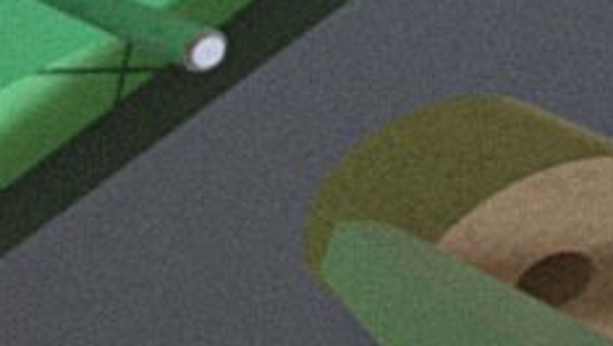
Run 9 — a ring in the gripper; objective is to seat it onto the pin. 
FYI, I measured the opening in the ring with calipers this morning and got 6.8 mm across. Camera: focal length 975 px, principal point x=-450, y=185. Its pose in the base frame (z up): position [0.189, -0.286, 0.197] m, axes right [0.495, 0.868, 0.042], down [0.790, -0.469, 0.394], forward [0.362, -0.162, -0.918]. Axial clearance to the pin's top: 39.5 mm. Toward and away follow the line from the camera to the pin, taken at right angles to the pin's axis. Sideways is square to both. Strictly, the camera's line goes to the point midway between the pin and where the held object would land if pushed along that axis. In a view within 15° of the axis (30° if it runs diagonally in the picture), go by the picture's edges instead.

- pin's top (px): x=208, y=52
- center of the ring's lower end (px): x=430, y=206
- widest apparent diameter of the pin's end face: 33 px
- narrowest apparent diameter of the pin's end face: 25 px
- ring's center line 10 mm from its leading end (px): x=507, y=253
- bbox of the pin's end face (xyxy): [193, 37, 223, 66]
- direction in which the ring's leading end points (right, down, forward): [0.03, -0.45, 0.89]
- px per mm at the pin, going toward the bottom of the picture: 7.6
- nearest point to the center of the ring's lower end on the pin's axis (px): x=451, y=151
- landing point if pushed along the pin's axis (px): x=196, y=95
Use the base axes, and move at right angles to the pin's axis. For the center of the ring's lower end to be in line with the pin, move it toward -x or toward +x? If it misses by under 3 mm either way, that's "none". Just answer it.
-x
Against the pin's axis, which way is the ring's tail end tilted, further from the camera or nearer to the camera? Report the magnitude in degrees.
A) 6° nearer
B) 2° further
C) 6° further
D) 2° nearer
D
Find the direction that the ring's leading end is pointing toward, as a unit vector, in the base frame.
[-0.02, 0.09, -1.00]
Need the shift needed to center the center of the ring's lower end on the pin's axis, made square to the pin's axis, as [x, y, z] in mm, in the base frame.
[-5.7, 3.2, 0.0]
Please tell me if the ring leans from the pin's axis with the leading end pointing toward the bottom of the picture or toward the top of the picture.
up
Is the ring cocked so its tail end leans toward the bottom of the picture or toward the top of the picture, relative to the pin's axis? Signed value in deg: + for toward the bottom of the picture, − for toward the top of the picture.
5
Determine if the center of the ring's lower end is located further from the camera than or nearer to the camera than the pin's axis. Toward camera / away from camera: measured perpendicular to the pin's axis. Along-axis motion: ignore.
further
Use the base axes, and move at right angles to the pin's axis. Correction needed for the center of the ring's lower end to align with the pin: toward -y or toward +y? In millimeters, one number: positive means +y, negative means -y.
3
